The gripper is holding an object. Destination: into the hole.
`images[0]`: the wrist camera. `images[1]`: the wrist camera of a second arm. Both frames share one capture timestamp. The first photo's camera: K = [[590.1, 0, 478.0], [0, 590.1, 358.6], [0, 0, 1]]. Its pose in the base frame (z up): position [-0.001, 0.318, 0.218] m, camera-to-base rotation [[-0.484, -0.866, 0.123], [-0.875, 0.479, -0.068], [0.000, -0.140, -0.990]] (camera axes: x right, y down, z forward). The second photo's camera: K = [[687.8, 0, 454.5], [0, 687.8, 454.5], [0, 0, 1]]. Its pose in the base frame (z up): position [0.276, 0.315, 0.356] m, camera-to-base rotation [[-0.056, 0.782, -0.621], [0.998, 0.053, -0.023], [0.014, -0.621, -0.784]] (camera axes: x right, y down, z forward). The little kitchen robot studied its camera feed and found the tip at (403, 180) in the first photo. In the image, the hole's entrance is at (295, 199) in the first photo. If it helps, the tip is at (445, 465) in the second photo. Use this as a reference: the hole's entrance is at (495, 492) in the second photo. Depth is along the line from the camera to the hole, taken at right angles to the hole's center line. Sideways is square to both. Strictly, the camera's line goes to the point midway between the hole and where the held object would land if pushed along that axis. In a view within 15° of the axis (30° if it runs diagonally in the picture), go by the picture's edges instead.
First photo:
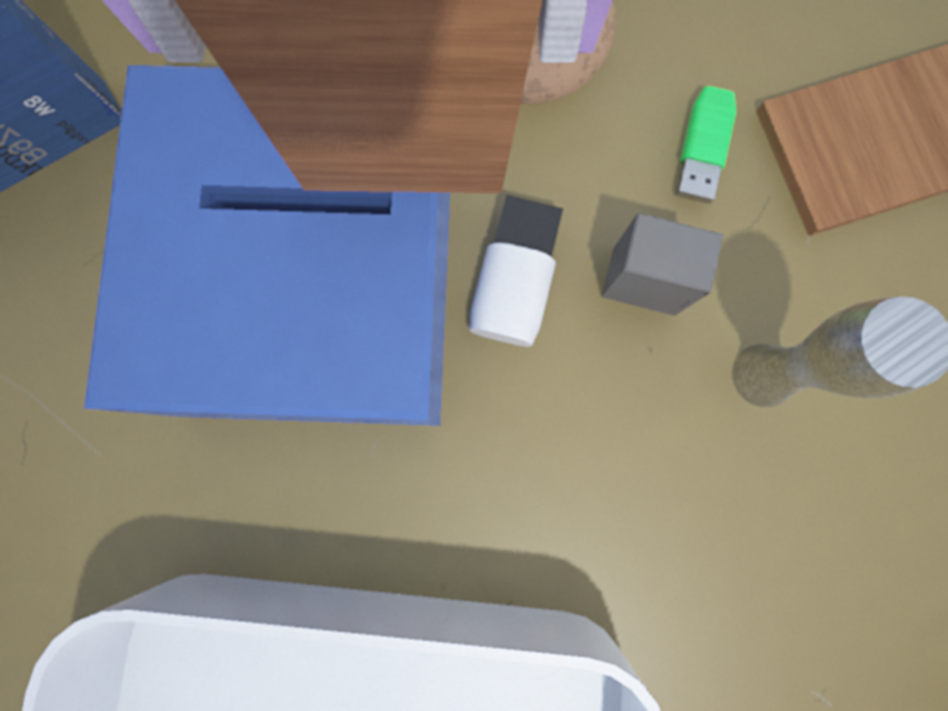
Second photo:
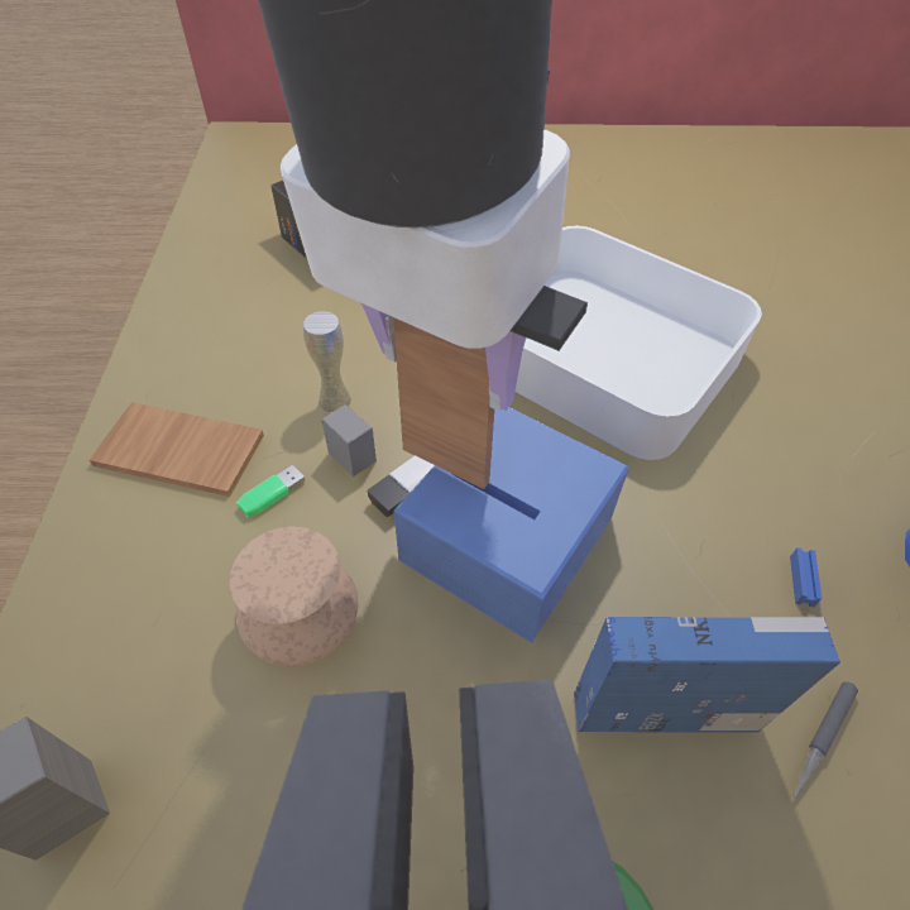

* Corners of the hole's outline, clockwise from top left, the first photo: (201, 184), (392, 191), (390, 215), (198, 208)
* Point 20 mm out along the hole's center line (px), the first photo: (268, 162)
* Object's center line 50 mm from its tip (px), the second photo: (445, 392)
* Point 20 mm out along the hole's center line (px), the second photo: (498, 468)
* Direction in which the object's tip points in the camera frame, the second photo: [-0.01, 0.67, 0.74]
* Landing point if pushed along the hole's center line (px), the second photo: (445, 471)
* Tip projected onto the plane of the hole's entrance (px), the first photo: (406, 189)
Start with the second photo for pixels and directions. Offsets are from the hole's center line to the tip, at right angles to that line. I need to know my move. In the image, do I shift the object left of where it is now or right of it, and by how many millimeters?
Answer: Right of it, 25.9 mm
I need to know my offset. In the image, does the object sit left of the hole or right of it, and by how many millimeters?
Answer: Left of it, 25.9 mm
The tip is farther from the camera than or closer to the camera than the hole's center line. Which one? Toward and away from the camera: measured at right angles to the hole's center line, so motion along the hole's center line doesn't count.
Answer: Farther
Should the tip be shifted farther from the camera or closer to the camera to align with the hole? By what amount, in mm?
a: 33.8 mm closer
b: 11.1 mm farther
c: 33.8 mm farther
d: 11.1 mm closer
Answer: d
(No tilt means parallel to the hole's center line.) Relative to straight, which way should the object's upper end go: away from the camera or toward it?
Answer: Its upper end should go toward the camera.
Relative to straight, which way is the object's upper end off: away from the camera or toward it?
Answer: Its upper end is off away from the camera.
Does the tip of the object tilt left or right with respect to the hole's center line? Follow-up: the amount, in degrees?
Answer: Right, 1 degree
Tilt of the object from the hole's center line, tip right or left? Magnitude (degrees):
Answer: Right, 1 degree
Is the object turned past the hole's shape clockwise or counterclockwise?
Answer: counterclockwise
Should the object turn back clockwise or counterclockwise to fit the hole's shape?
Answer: clockwise
